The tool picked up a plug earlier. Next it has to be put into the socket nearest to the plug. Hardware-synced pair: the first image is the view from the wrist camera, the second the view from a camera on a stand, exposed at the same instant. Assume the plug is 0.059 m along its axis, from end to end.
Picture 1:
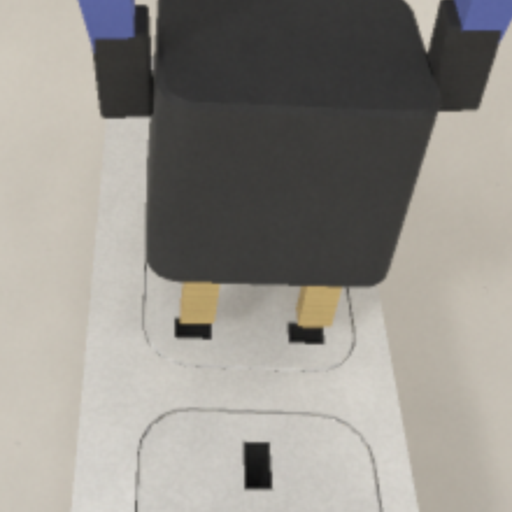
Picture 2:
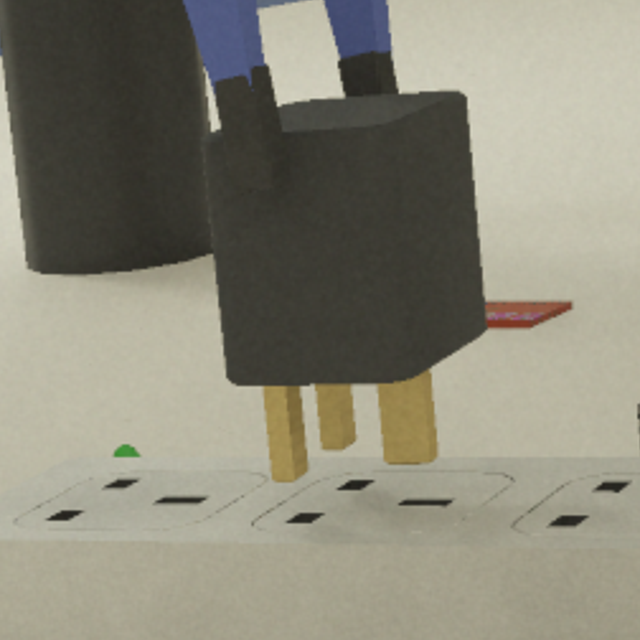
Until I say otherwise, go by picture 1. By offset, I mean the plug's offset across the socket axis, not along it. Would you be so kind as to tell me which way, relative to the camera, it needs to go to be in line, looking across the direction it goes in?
Away from the camera
